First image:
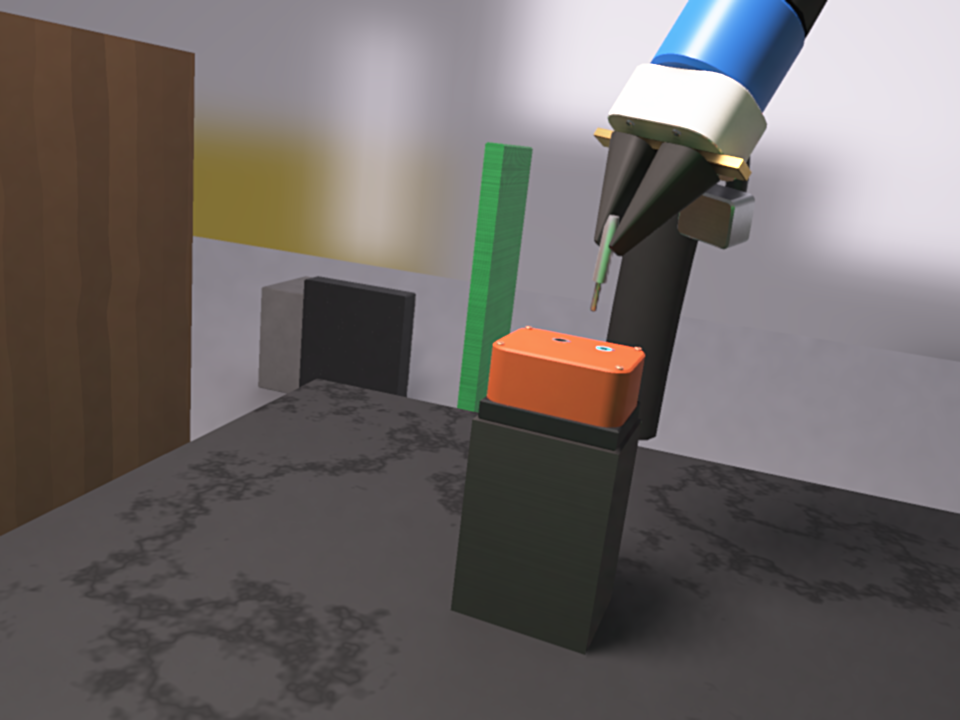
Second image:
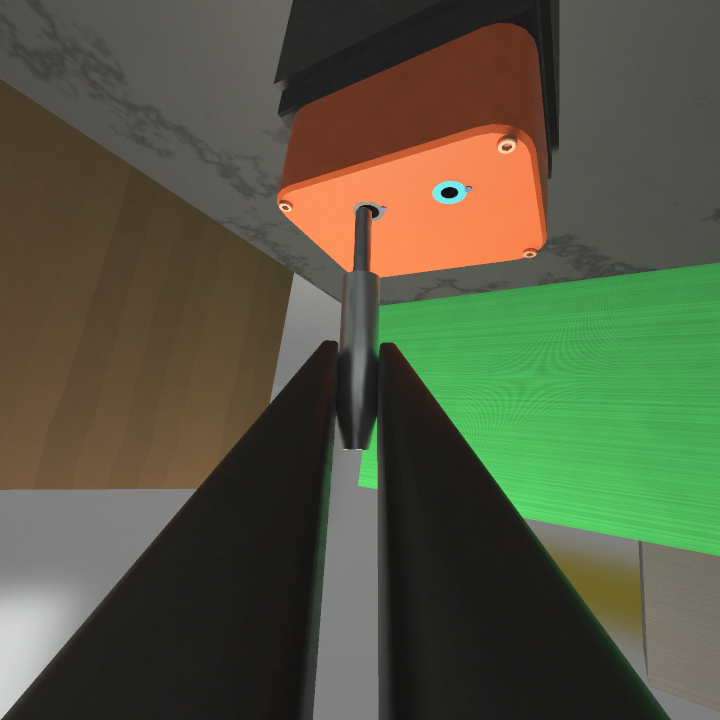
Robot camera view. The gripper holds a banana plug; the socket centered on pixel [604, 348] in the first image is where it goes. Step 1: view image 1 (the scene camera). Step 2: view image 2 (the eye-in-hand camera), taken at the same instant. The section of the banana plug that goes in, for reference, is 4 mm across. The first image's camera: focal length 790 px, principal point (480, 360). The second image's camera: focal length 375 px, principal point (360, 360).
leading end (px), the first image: (592, 310)
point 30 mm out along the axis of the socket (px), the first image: (612, 296)
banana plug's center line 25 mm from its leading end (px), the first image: (602, 269)
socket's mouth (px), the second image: (449, 192)
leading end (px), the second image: (363, 210)
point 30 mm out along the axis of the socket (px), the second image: (441, 292)
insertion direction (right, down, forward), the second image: [0.13, -0.96, 0.24]
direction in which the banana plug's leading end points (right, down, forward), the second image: [0.03, -0.97, 0.24]
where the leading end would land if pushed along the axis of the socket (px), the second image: (372, 154)
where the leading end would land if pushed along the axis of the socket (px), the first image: (588, 337)
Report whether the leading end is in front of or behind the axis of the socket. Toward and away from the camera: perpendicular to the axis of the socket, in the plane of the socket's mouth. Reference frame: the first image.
behind
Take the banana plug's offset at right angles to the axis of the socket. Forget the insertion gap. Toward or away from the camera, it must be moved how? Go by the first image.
Toward the camera
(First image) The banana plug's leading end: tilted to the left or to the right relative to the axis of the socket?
left
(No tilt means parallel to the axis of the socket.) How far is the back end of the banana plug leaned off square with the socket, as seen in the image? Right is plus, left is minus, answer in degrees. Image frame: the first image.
4°
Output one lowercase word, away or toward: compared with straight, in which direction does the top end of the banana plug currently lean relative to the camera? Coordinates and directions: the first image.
toward
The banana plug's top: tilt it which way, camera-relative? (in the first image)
Away from the camera.
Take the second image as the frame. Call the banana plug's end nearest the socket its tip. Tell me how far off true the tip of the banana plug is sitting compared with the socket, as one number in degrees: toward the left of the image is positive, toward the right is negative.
5°
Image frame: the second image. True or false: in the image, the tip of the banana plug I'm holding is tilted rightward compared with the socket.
False
